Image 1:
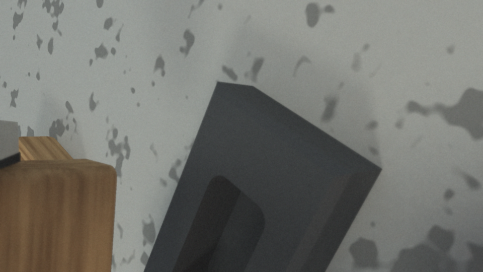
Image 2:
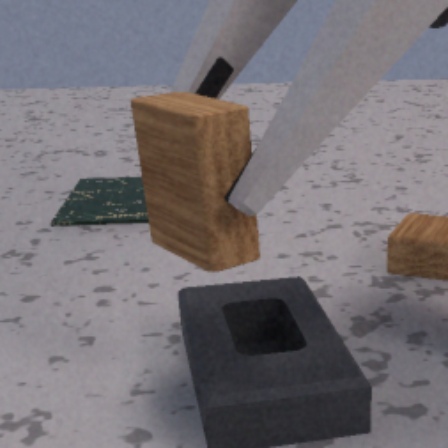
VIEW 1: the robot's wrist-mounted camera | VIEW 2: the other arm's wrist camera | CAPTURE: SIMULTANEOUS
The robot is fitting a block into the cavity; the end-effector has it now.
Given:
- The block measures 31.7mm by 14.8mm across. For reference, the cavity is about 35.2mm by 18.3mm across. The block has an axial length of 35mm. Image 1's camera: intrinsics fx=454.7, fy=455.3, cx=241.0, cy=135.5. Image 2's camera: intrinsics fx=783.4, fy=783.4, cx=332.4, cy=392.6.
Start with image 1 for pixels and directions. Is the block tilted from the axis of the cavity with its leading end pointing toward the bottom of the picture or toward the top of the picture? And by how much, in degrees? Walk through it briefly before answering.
Leading end at (94, 236)
10 mm back along its center line: (46, 244)
If it were straight, that would be at (47, 245)
The difference has a component of 1.1 px toward the top of the picture
At about 5.25 px/mm, that's 1.1 / 5.25 = 0.2 mm
Its rear end leans asin(0.2 / 10) = 1° that way, so its leading end points toward the bottom of the picture
Answer: down, 1 deg
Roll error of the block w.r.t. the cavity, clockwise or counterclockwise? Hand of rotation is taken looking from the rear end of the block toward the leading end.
counterclockwise
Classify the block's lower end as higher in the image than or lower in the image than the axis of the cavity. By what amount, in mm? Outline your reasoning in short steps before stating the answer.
Leading end at (94, 236), cavity at (212, 254)
Gap along the axis ≈ 22.7 mm
Pushed straight in, it lands at (176, 221)
Its miss has a component of 40.9 px toward the top of the picture
Scale that way ≈ 4.29 px/mm
Offset = 40.9 / 4.29 = 9.5 mm
Answer: higher, 9.5 mm
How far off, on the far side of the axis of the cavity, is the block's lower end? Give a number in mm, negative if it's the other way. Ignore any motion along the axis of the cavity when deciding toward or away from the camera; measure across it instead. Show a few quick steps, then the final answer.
Image 1: leading end at (94, 236), cavity at (212, 254)
Image 2: leading end at (204, 249), cavity at (262, 324)
Let g be the gap along the axis, d the offset away from image 1's camera, and s the offset downward in image 1
s ≈ -9.6 mm
In image 1 it looks 23.0 mm out along the axis: 0.72 g + 0.69 d + 0.04 s = 23.0
In image 2 it looks 19.4 mm out along the axis: 0.91 g - 0.34 d - 0.23 s = 19.4
Solving: g = 22.7 mm, d = 10.2 mm
Answer: +10.2
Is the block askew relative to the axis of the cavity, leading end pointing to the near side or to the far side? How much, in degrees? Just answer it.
near side, 1 deg
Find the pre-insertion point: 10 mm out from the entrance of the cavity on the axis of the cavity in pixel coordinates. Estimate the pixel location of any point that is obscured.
(179, 264)
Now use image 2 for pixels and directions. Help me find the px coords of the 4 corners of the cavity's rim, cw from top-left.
(220, 303), (282, 297), (310, 349), (238, 357)
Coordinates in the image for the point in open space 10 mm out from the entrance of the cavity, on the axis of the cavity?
(260, 290)
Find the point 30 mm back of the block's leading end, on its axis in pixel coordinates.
(189, 126)
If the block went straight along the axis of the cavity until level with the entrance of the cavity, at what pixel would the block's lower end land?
(211, 331)
